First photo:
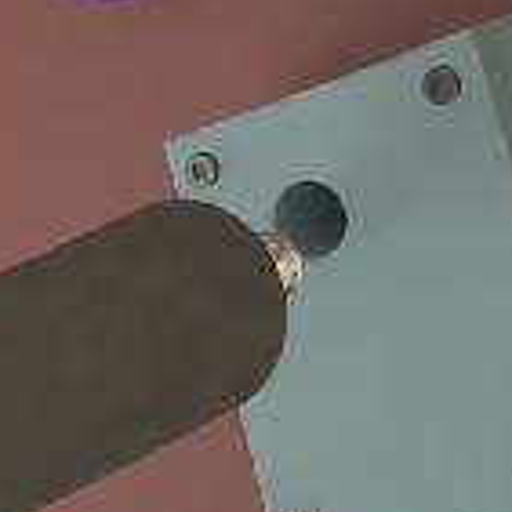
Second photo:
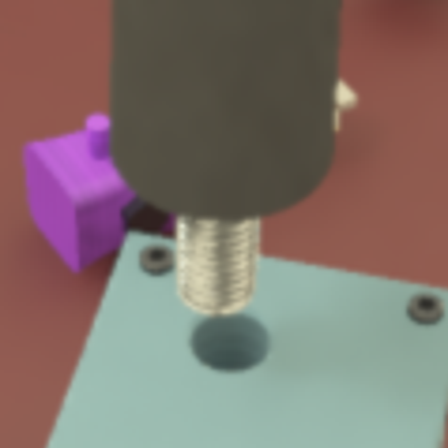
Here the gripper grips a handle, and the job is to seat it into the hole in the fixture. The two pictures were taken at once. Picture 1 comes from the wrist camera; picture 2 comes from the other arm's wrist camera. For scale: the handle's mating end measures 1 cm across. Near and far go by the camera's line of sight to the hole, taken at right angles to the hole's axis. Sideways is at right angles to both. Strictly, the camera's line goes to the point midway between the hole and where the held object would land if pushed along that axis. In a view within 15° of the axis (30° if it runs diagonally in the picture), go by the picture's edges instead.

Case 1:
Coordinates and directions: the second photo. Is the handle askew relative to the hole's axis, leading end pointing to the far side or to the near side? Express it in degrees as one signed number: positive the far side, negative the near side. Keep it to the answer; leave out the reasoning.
0
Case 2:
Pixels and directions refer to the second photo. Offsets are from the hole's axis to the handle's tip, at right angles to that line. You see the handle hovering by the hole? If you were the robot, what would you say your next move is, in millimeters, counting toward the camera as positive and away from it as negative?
-3 mm
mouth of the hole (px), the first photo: [307, 221]
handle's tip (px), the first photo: [268, 266]
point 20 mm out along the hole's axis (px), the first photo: [244, 252]
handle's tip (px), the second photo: [216, 289]
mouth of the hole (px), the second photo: [231, 338]
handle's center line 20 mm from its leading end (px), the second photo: [220, 165]
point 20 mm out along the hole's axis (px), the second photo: [235, 225]
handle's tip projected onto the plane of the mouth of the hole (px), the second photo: [214, 354]
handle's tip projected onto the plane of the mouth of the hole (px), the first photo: [305, 247]
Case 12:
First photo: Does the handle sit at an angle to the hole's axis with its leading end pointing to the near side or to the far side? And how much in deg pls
0°
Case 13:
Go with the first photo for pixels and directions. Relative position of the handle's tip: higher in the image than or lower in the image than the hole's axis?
lower
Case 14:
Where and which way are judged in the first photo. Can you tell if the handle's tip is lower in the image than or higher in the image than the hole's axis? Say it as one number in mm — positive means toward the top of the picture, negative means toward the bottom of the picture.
-3
